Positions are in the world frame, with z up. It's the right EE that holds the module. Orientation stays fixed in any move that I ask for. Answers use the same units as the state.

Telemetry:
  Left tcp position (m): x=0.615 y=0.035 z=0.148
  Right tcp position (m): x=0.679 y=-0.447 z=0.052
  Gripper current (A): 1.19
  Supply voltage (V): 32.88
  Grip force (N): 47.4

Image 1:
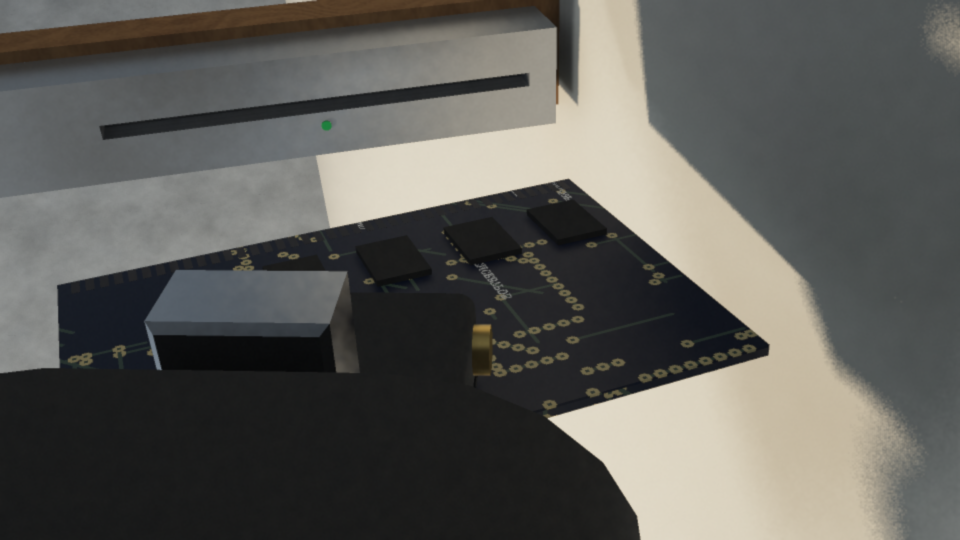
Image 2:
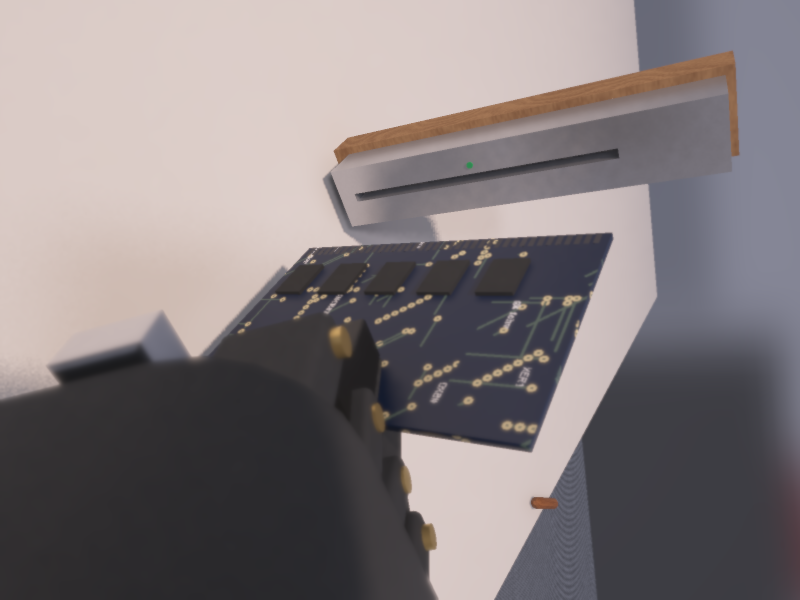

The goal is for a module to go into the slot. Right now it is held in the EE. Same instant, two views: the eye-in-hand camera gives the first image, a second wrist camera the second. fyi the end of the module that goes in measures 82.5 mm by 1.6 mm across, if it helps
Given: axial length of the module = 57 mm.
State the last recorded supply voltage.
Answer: 32.88 V
